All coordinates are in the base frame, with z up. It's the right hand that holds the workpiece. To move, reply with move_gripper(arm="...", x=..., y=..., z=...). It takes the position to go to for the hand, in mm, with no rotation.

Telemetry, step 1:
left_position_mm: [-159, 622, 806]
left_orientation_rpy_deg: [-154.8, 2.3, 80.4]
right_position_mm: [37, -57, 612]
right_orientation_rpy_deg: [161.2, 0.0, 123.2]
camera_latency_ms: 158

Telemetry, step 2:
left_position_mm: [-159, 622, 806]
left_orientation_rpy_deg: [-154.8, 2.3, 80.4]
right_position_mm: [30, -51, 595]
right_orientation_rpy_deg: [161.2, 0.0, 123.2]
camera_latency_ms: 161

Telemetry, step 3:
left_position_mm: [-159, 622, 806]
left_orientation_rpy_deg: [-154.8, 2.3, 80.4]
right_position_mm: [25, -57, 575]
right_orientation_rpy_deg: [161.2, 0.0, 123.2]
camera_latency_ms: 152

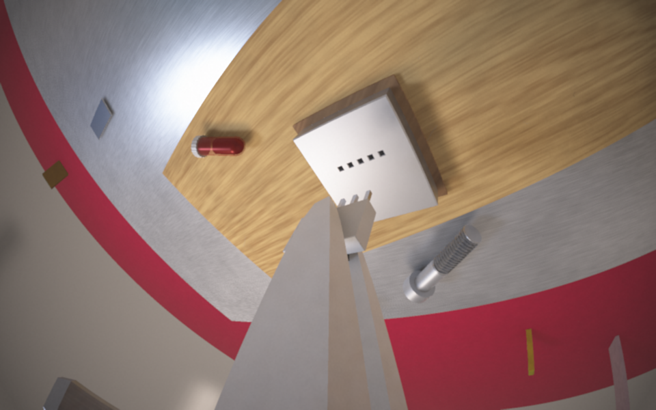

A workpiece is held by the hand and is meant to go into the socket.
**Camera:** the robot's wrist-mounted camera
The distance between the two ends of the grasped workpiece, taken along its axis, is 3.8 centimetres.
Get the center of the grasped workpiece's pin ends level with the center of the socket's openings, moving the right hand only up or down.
move_gripper(arm="right", x=25, y=-57, z=531)
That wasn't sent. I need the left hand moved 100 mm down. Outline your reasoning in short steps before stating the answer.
Now at [-159, 622, 806]
Move by [0, 0, -100]
x: -159 + 0 = -159
y: 622 + 0 = 622
z: 806 - 100 = 706
=> move_gripper(arm="left", x=-159, y=622, z=706)
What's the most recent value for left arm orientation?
[-154.8, 2.3, 80.4]
